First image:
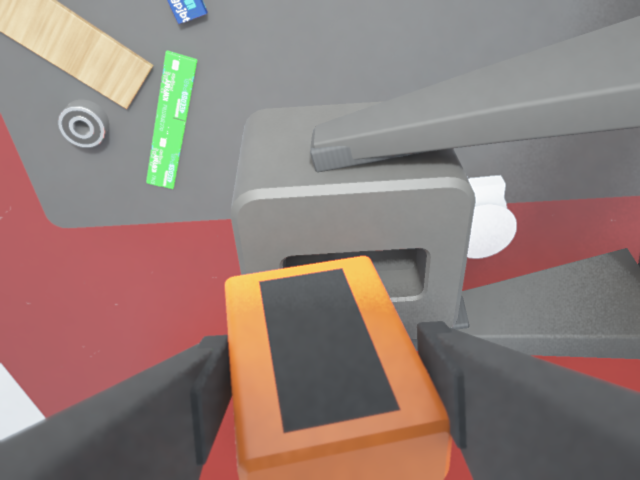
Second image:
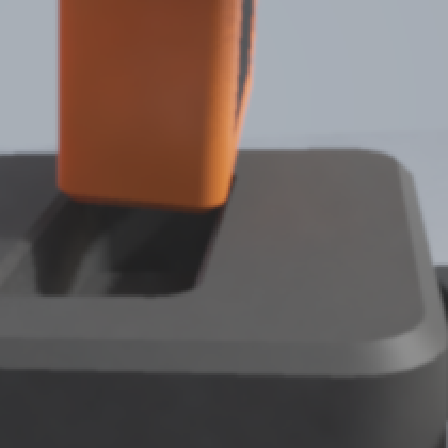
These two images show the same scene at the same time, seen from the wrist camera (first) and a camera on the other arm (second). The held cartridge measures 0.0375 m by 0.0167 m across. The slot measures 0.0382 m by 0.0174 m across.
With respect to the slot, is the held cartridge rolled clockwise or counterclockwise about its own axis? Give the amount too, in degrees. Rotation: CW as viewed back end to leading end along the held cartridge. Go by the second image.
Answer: 0°

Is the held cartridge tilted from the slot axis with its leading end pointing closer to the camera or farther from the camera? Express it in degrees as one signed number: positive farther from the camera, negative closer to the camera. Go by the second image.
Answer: +10

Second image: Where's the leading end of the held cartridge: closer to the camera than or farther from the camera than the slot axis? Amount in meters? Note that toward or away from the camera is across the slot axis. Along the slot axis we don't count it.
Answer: 0.0142 m farther

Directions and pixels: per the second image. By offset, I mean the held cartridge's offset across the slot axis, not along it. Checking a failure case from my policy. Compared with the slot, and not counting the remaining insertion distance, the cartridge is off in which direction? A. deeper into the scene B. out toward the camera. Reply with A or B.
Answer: A

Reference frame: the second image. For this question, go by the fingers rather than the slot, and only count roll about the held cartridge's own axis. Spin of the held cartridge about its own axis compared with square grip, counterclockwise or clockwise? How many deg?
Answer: 0°

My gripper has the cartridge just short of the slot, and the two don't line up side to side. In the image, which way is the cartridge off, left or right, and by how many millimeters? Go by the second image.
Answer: Right, 4.5 mm

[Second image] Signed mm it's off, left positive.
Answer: -4.5 mm

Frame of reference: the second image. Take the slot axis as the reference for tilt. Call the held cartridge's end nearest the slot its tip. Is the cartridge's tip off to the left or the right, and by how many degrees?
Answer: The left, 5°
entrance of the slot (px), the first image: (355, 279)
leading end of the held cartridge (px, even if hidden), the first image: (300, 289)
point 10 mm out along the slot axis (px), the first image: (358, 305)
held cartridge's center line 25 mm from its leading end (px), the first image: (318, 355)
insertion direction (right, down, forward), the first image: [-0.04, -0.61, 0.79]
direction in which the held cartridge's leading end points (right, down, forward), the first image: [-0.19, -0.50, 0.84]
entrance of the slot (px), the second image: (126, 222)
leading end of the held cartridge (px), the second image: (164, 138)
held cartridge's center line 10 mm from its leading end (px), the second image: (167, 53)
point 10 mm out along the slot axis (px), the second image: (120, 125)
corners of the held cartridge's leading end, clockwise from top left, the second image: (130, 80), (240, 89), (209, 214), (69, 200)
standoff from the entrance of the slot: 0.0050 m
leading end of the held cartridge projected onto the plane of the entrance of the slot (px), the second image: (167, 181)
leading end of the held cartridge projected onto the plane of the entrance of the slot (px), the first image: (300, 277)
